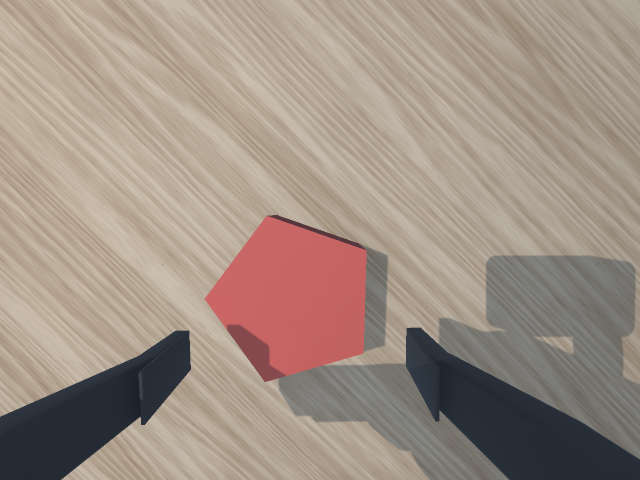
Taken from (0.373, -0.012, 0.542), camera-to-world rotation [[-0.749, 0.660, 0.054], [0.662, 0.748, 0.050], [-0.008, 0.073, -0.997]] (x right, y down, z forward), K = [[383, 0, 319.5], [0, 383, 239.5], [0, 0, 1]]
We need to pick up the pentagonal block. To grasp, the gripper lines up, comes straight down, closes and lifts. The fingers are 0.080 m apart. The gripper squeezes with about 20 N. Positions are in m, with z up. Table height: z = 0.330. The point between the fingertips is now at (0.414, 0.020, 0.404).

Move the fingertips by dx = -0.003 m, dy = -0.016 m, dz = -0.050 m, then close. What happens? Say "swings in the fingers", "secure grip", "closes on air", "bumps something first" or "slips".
secure grip

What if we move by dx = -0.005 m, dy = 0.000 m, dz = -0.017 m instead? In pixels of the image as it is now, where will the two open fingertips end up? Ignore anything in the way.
(212, 328) and (406, 325)
